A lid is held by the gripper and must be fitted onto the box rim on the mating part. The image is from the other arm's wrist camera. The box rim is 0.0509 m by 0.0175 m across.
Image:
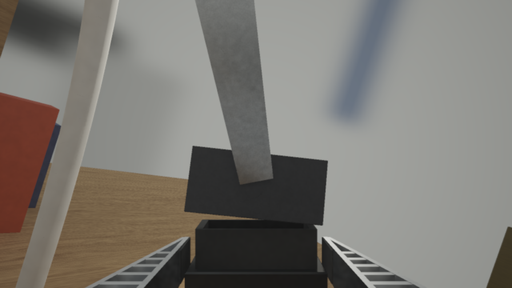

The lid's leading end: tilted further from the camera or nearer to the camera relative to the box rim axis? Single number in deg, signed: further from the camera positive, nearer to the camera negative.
-7
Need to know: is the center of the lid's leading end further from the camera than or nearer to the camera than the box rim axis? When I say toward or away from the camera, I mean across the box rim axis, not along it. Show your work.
Leading end at (252, 215), box rim at (256, 224)
Gap along the axis ≈ 5.1 mm
Pushed straight on, it lands at (252, 227)
Its miss has a component of 4.0 px nearer to the camera
Scale that way ≈ 0.6 px/mm
Offset = 4.0 / 0.6 = 6.7 mm
=> nearer
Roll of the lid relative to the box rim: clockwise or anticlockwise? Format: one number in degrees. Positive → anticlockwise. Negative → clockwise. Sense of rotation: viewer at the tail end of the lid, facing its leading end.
3
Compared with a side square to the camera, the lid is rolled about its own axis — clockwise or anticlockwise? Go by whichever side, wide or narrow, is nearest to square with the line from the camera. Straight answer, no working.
anticlockwise
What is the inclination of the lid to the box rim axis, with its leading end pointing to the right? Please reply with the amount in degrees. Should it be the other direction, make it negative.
-6
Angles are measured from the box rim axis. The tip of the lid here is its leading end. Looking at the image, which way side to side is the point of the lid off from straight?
Left
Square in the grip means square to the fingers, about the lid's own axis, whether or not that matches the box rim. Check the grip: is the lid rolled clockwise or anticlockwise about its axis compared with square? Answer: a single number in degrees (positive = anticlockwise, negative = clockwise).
0
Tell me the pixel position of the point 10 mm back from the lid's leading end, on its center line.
(255, 192)
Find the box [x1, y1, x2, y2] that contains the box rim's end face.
[195, 219, 317, 229]
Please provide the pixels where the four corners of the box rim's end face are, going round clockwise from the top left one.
(202, 219), (309, 219), (317, 229), (195, 229)
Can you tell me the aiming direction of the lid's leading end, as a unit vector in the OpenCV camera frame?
[-0.10, 0.99, -0.11]
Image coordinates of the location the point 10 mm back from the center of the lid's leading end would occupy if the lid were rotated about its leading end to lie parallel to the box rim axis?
(252, 192)
